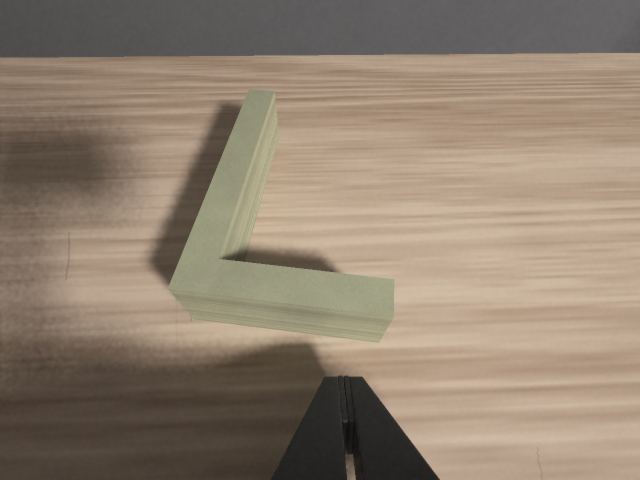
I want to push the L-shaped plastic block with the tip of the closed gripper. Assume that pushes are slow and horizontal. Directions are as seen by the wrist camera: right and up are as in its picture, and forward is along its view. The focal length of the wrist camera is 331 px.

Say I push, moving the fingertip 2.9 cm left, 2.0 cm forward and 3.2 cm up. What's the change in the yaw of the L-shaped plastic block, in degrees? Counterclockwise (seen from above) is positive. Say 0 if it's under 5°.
0

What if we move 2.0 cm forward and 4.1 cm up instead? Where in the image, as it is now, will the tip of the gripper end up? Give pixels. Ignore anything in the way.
(339, 268)
